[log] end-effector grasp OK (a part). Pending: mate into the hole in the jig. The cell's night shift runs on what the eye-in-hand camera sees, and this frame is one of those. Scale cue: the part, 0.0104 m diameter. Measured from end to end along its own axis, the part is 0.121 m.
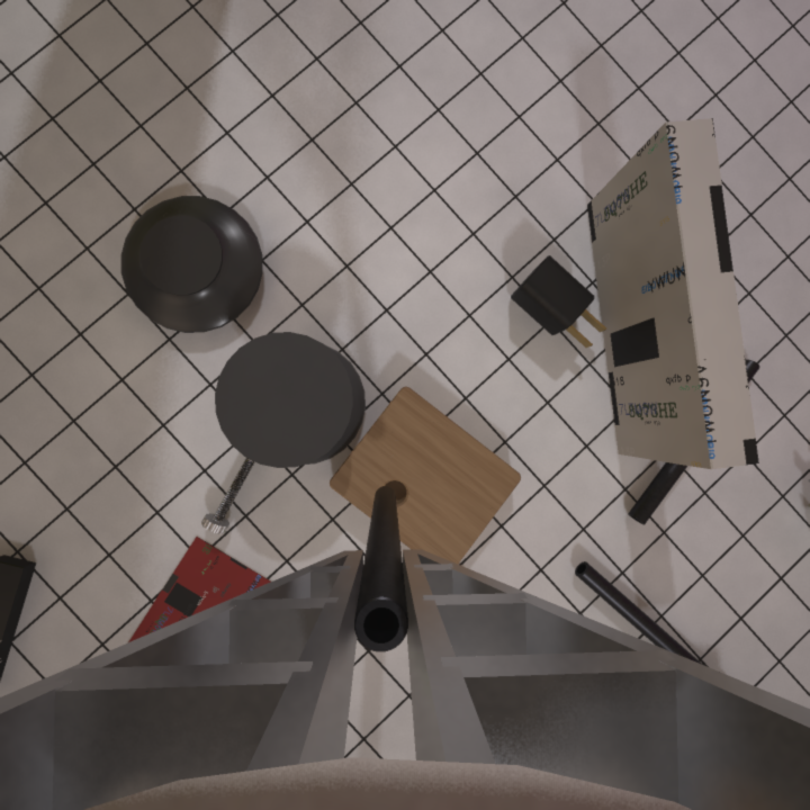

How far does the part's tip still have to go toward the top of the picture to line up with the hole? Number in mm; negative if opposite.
-3

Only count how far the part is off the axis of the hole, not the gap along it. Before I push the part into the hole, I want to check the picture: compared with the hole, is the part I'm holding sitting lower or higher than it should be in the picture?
higher
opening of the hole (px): (394,493)
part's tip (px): (385,496)
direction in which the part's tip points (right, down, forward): [-0.04, 0.03, 1.00]

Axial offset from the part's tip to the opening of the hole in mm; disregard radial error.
Can't tell exactly from nearly end-on: probably 14 to 38 mm. A side view would settle it.
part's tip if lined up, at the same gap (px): (395,502)
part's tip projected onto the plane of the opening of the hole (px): (385,487)
